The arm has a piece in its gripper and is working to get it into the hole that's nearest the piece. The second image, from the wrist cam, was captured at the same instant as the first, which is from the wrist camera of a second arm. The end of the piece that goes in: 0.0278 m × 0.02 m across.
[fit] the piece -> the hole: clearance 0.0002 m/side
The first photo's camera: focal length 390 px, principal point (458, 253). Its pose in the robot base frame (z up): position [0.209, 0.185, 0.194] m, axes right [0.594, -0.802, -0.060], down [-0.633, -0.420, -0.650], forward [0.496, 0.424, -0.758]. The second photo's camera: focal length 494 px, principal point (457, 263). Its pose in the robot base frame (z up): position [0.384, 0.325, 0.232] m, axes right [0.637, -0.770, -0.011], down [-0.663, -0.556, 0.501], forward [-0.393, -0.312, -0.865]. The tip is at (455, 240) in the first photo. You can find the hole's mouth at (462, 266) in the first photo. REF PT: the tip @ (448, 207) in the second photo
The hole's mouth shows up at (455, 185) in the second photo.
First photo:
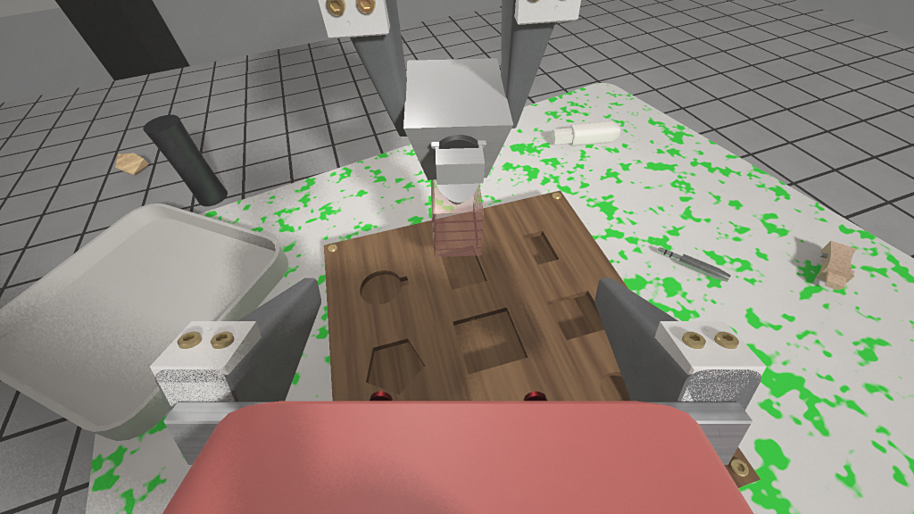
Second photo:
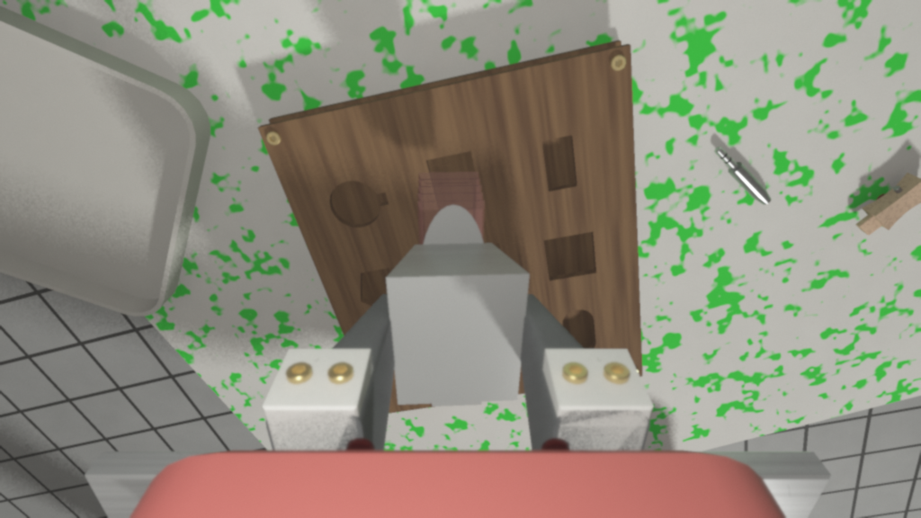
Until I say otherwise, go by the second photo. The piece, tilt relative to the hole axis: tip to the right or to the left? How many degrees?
4° left
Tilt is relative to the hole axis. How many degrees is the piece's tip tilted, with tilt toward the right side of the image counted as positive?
-4°
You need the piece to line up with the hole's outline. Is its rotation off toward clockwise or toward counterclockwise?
It's off toward clockwise.
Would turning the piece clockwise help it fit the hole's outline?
No.
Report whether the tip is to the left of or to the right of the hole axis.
Left
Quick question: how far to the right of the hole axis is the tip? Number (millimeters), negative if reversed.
-2.5
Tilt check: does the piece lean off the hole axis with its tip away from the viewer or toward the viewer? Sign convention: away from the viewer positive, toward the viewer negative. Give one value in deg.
-2
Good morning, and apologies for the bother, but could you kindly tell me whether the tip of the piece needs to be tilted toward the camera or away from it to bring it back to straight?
Away
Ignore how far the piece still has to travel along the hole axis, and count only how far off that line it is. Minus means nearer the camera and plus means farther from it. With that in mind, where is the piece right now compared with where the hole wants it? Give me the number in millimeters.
+0.9 mm
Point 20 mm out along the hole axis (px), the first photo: (460, 243)
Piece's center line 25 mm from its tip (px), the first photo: (455, 207)
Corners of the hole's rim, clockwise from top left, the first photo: (440, 253), (472, 245), (486, 280), (451, 289)
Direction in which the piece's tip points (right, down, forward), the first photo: [0.00, 0.62, 0.79]
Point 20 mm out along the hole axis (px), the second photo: (454, 202)
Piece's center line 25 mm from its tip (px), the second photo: (450, 236)
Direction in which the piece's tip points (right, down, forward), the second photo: [-0.05, -0.54, 0.84]
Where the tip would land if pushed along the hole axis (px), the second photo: (449, 186)
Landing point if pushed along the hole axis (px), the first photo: (458, 267)
